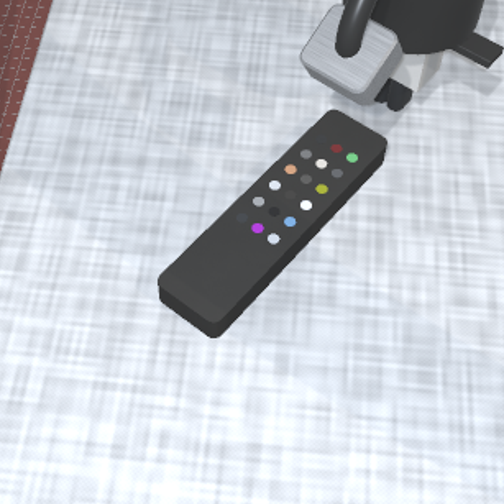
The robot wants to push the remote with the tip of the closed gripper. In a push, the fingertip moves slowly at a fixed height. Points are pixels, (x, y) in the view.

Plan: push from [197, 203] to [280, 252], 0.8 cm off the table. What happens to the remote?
It slides, and turns counterclockwise by about 30° (seen from above).
